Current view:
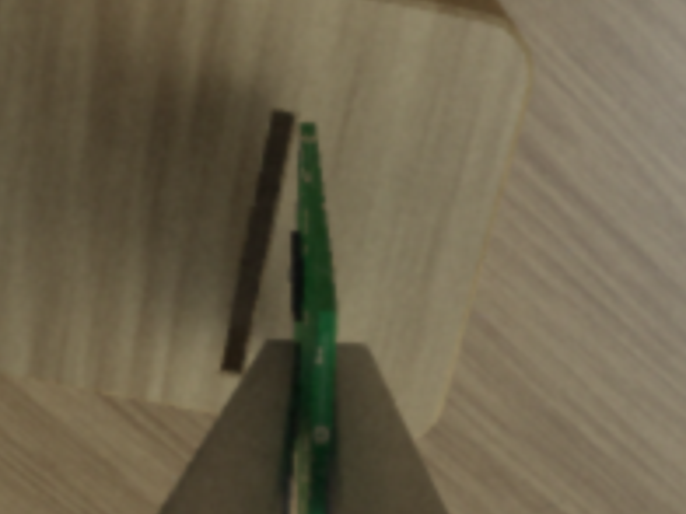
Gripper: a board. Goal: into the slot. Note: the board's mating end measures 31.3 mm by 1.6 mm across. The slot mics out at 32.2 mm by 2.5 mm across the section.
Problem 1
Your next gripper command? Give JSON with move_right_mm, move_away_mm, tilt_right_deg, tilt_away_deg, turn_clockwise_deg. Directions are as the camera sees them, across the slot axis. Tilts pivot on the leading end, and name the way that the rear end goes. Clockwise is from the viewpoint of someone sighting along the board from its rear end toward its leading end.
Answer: {"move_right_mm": -5.0, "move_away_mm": 2.7, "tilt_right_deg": -4, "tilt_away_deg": -9, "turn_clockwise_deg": 10}
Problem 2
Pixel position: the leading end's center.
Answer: [302, 255]
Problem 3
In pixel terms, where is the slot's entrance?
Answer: [256, 248]
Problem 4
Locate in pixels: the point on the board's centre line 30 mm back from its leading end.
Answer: [317, 448]
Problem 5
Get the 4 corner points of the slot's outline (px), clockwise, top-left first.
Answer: [272, 109], [295, 114], [241, 375], [219, 371]
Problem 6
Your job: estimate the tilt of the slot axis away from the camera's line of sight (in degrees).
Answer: 23 degrees
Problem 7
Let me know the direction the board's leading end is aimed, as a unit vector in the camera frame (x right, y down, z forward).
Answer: [-0.02, -0.49, 0.87]
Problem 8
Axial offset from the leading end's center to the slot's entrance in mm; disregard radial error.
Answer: 6.9 mm
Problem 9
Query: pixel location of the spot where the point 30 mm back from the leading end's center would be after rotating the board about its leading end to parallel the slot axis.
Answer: [294, 400]
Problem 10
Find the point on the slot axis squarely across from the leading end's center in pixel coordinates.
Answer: [252, 273]
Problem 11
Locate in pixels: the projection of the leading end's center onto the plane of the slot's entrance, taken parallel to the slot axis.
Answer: [303, 230]
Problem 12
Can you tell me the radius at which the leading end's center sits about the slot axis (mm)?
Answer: 5.7 mm
